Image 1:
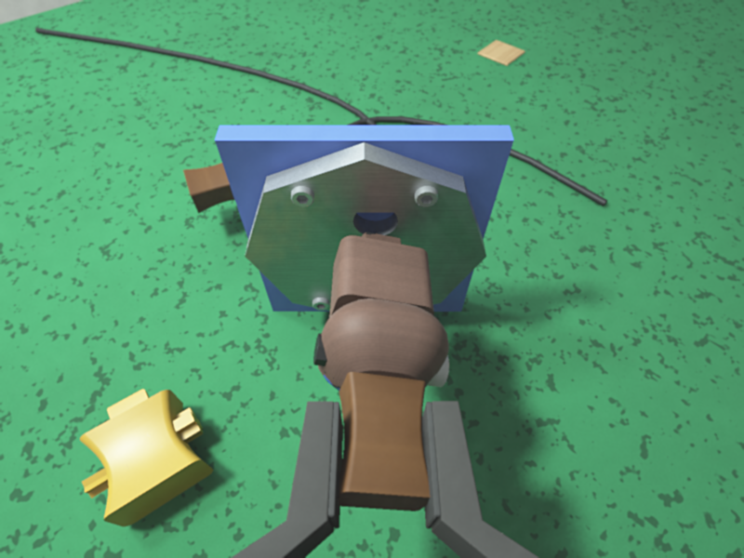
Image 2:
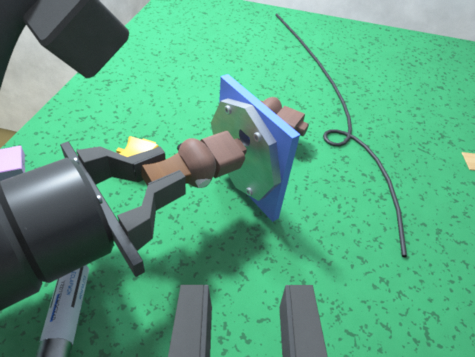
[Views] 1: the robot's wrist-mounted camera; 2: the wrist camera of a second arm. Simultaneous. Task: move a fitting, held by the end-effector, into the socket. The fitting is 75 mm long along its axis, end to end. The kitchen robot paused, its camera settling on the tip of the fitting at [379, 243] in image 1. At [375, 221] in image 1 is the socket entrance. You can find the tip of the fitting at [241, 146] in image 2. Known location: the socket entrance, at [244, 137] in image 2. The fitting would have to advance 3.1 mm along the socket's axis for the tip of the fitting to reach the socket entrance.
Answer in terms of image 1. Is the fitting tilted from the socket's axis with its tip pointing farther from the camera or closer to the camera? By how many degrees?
4° farther

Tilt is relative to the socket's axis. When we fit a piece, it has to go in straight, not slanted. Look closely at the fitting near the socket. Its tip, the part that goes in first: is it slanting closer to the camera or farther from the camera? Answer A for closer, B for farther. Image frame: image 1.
B

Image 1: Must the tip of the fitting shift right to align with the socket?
no

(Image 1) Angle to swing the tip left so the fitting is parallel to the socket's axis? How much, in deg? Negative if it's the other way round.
0

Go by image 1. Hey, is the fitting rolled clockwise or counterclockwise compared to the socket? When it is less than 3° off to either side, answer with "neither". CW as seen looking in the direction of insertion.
clockwise

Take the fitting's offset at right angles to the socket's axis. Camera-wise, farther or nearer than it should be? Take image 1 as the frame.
Farther

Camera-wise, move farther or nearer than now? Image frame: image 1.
Nearer
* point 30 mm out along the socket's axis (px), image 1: [376, 303]
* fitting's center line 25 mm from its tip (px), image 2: [213, 157]
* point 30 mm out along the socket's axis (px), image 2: [210, 151]
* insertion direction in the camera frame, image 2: [0.81, -0.38, 0.45]
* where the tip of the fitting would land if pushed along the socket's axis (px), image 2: [244, 145]
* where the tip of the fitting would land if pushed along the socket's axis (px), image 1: [379, 235]
